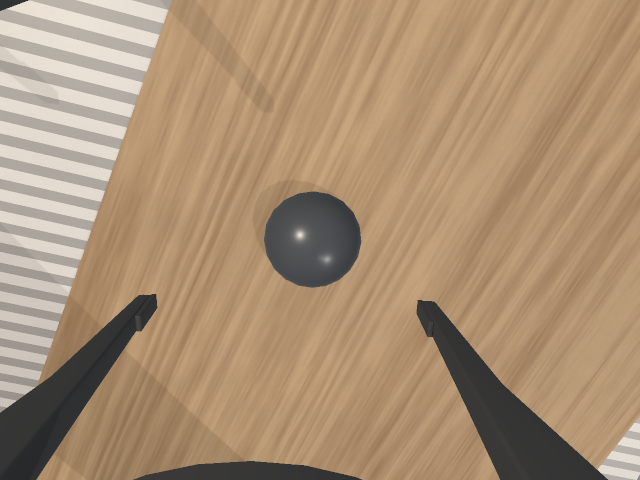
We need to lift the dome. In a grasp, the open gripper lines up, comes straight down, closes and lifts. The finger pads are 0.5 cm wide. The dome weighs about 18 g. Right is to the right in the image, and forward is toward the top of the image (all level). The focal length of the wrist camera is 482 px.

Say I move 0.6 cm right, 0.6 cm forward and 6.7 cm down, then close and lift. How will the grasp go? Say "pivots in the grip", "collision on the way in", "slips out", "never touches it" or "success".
slips out
